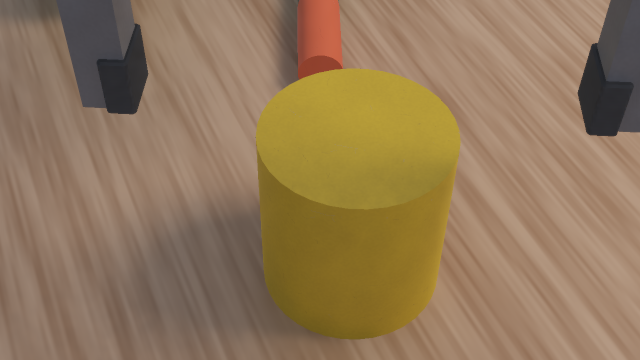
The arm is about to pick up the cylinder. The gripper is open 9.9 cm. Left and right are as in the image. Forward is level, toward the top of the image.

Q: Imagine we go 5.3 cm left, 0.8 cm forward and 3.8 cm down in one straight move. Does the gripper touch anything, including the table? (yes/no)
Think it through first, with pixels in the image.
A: Path of the gripper's tip: (360, 103) to (150, 192)
Height above the table: 7.6 cm to 3.7 cm
After 3.7 cm, a finger hits the cylinder at (459, 147).
Answer: yes
